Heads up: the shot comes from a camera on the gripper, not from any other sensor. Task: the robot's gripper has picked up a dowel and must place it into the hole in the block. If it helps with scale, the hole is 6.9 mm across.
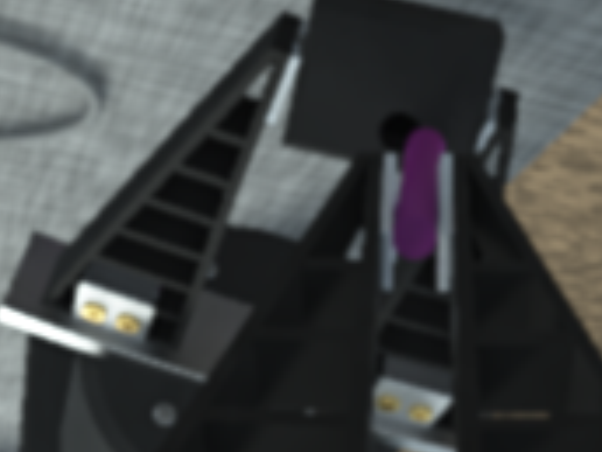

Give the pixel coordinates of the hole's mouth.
(399, 132)
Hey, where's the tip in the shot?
(425, 146)
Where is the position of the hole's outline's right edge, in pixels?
(420, 133)
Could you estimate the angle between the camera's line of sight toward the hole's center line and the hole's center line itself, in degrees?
17
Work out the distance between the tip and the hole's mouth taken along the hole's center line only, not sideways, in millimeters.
0
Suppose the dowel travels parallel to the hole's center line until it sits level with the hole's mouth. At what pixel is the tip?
(425, 145)
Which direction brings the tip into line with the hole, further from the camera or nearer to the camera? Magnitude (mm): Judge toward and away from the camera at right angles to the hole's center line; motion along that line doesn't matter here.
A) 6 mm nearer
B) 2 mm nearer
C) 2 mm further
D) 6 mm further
B
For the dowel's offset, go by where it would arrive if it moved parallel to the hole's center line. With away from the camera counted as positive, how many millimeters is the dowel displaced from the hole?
2 mm
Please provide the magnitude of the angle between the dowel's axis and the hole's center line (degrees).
3
